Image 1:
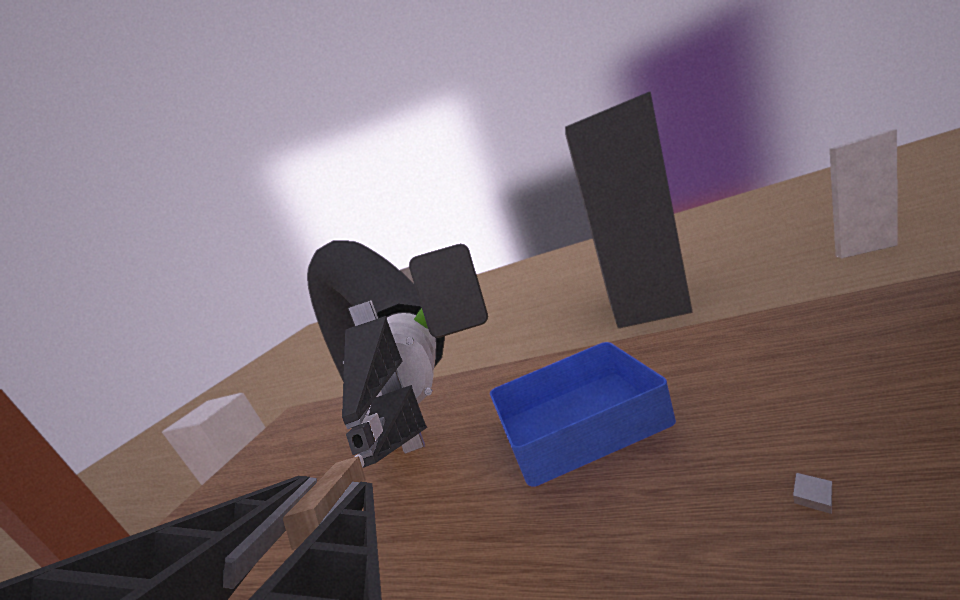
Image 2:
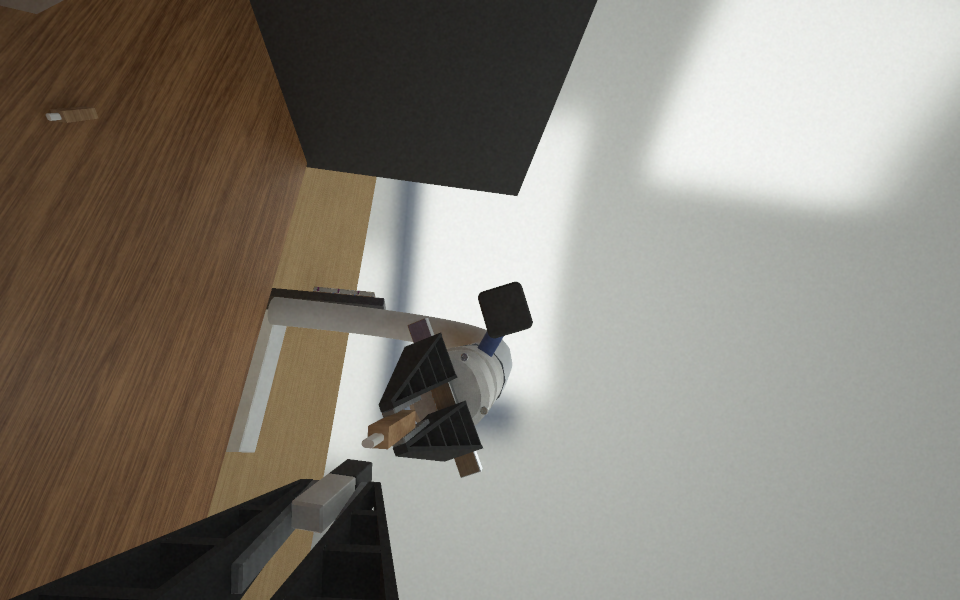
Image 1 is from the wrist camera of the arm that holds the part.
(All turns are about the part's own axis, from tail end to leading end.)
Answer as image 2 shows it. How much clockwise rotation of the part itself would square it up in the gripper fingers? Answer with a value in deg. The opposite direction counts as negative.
-22
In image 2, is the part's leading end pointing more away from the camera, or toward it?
toward
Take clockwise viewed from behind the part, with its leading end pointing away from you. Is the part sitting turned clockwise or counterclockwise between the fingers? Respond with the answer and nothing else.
counterclockwise
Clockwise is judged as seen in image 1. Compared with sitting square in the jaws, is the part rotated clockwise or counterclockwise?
counterclockwise
